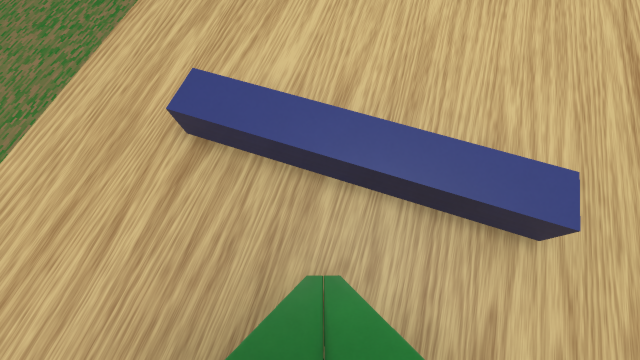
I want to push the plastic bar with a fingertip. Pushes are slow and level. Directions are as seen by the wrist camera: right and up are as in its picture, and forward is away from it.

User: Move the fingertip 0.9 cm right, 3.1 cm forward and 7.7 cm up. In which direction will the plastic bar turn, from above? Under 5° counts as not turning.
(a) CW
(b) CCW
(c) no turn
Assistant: a

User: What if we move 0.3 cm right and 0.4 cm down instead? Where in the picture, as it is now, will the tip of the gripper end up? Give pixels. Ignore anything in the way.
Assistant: [330, 289]

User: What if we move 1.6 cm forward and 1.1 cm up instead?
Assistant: [322, 246]
